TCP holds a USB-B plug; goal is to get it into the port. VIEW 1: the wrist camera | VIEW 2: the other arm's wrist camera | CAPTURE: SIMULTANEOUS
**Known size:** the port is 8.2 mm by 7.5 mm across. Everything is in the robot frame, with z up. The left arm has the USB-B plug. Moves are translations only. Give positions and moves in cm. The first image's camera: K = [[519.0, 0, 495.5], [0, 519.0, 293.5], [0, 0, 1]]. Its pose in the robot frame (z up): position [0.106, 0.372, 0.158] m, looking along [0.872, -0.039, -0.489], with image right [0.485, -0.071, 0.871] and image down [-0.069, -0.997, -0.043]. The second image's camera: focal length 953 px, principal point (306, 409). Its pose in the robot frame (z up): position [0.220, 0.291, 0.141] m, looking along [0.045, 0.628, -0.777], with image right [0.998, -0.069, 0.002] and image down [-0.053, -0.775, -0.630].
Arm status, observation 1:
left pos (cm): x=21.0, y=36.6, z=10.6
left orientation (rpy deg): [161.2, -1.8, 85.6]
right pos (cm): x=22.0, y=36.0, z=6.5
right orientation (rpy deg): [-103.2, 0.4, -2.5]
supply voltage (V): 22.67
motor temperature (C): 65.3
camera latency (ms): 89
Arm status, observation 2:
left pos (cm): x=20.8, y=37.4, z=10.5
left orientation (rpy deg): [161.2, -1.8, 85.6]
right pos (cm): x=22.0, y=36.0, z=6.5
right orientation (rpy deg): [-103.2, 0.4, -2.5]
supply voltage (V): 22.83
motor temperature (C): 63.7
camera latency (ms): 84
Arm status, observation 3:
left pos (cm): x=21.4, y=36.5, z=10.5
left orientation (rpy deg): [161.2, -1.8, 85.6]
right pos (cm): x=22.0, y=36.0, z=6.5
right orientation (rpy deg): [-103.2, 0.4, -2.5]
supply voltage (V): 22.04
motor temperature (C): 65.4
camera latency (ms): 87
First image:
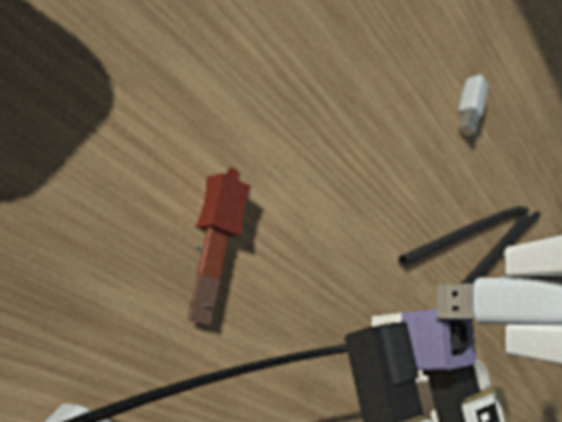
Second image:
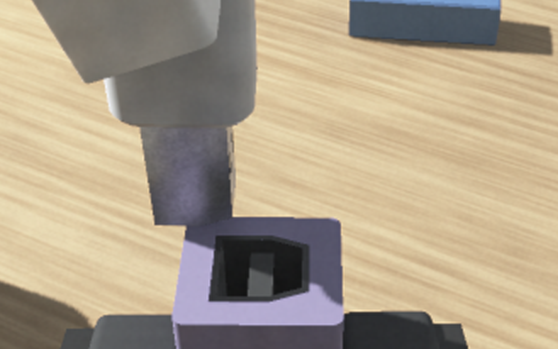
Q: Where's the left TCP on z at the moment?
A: 10.5
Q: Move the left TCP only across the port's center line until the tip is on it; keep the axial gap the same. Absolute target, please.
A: x=22.0, y=35.5, z=10.6
